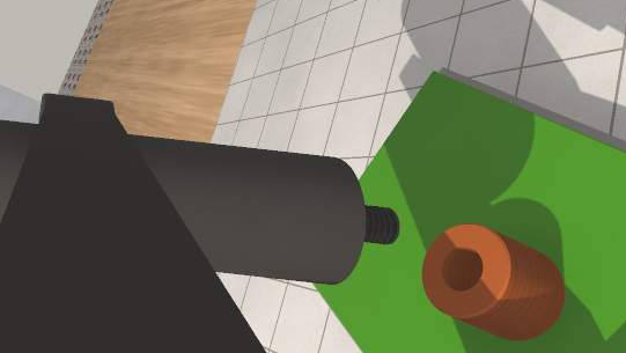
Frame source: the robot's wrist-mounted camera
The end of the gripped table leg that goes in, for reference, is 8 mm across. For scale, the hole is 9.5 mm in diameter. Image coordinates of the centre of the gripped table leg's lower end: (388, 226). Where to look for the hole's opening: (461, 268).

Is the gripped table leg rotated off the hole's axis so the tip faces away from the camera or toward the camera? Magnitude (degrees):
Toward, 6°

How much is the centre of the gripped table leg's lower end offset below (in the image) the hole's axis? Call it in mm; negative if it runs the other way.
-1.9

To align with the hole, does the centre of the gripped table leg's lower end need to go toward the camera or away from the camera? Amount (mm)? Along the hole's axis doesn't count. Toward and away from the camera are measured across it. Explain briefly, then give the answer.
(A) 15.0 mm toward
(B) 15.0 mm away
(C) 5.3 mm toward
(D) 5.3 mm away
Tip at (388, 226), hole at (461, 268)
Gap along the axis ≈ 15.4 mm
Pushed straight in, it lands at (445, 251)
Its miss has a component of 21.7 px away from the camera
Scale that way ≈ 4.11 px/mm
Offset = 21.7 / 4.11 = 5.3 mm
Answer: C

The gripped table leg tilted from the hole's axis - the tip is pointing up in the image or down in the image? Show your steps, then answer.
Tip at (388, 226)
50 mm back along its center line: (160, 200)
If it were straight, that would be at (187, 135)
The difference has a component of 71.2 px down in the image
At about 4.9 px/mm, that's 71.2 / 4.9 = 14.5 mm
Its back end leans asin(14.5 / 50) = 17° that way, so its tip points up in the image
Answer: Up
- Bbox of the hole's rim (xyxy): [441, 246, 482, 291]
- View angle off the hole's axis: 44°
